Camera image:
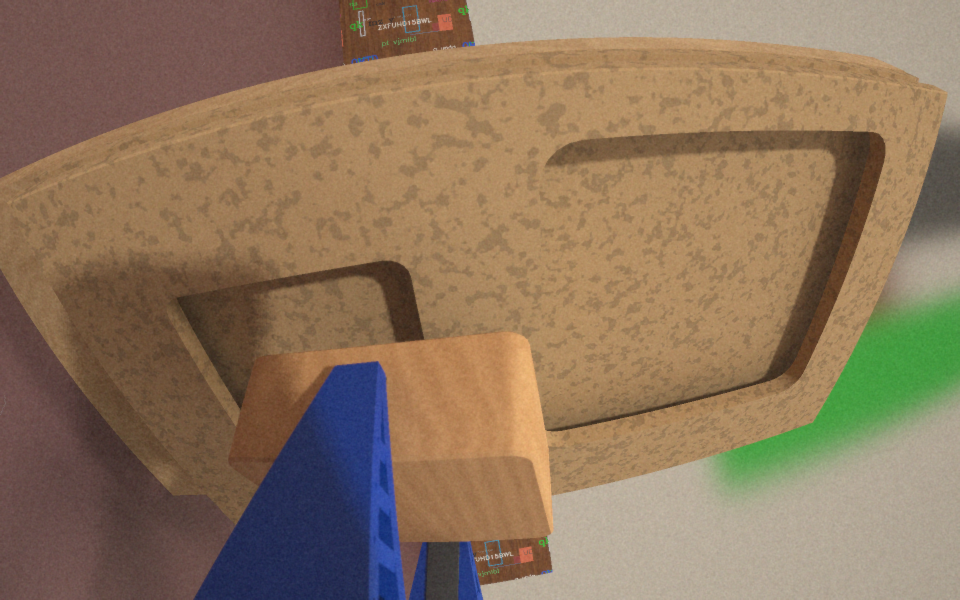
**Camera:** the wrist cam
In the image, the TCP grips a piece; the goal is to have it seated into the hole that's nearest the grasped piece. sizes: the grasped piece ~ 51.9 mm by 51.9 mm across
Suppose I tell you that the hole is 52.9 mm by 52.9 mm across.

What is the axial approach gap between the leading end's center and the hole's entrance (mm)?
11

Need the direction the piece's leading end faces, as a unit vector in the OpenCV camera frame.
[0.00, -0.76, 0.65]

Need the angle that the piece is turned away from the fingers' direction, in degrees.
4

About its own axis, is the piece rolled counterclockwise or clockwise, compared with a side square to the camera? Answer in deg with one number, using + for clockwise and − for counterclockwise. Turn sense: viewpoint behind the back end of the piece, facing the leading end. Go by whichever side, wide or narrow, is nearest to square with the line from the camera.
-19

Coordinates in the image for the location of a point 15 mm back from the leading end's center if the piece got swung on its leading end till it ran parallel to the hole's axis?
(421, 474)

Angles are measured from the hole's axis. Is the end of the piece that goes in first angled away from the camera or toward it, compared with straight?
toward

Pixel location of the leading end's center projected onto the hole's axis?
(307, 412)

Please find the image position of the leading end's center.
(416, 414)

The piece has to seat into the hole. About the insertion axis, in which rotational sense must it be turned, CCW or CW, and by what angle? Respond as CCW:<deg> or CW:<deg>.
CW:7

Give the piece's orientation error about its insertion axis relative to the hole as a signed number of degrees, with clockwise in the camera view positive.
-7°

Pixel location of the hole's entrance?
(312, 374)

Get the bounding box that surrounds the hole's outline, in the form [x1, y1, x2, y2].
[159, 256, 444, 451]

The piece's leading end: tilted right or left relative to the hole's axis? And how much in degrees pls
6° right

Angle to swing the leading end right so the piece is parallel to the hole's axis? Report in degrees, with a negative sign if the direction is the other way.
-6

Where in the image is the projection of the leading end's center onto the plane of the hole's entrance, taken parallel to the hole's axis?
(413, 376)
